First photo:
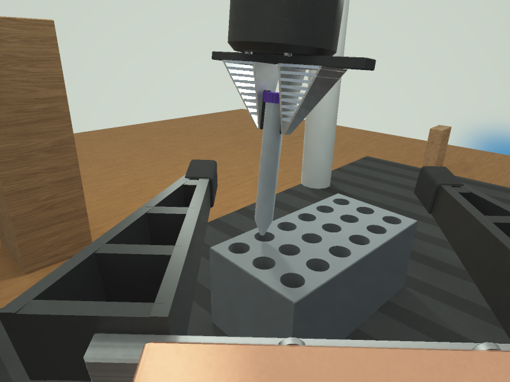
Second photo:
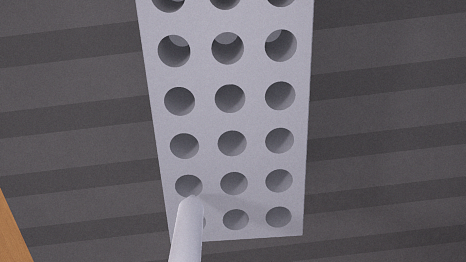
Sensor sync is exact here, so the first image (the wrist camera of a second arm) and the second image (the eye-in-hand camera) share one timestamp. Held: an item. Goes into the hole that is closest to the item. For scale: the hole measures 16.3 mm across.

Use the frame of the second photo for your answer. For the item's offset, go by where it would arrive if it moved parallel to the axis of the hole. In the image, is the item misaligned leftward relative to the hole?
No
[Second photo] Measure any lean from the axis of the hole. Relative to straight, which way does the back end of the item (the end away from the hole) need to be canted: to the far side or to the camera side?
Far side
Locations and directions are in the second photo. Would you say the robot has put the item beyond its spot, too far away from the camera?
Yes
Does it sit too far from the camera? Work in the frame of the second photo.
Yes.
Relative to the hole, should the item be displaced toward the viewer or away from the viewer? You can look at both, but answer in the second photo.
Toward the viewer
